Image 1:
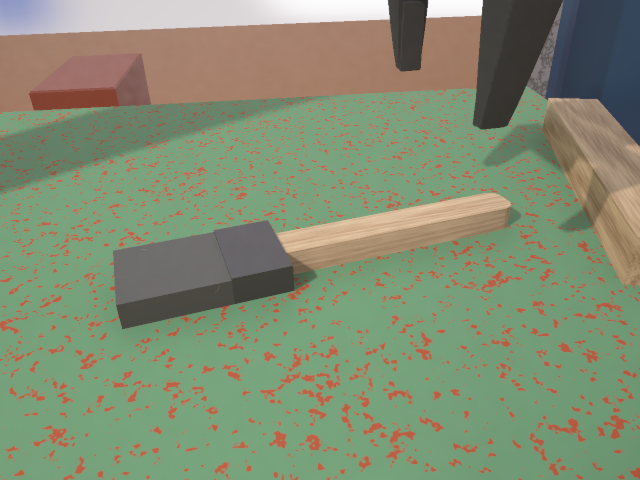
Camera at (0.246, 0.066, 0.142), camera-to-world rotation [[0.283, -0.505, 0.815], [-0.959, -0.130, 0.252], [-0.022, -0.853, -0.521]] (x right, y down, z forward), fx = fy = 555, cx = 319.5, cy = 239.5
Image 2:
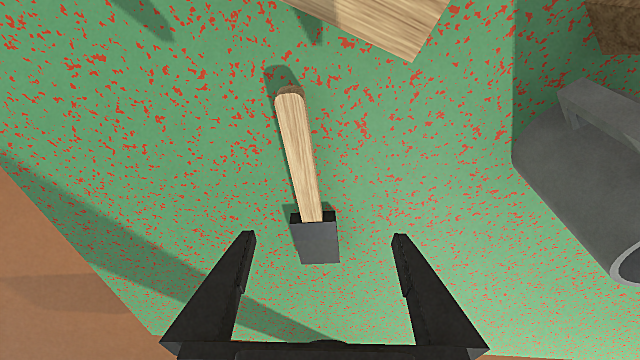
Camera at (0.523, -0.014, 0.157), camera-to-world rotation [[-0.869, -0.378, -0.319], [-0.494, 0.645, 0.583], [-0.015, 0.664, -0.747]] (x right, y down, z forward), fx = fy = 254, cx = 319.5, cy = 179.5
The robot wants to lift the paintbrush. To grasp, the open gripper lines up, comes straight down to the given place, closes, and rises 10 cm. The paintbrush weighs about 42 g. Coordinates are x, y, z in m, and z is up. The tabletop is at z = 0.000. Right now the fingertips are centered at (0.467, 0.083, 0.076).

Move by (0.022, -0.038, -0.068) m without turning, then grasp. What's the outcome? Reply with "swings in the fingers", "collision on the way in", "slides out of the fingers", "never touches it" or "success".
success

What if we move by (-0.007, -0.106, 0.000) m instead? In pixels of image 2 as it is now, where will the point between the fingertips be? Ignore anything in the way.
(527, 57)

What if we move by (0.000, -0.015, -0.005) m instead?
(338, 213)
